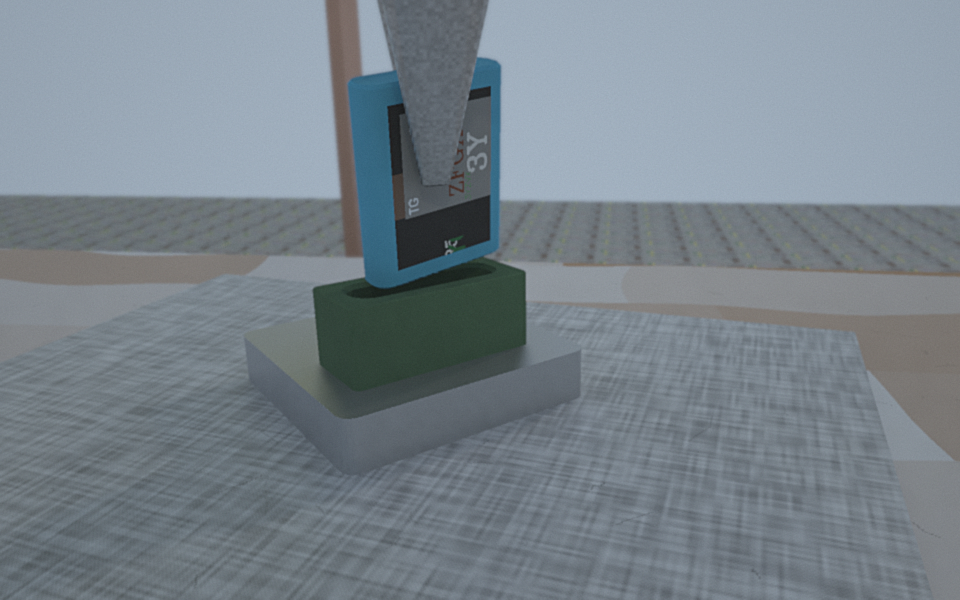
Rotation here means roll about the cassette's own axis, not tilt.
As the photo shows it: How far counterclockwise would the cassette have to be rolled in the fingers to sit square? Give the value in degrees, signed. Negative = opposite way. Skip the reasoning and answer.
-27
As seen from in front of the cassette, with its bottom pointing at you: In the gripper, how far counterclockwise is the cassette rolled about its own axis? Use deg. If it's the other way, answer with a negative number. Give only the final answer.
-27
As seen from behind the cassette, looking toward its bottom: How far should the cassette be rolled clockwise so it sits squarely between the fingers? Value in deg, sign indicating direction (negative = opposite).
27
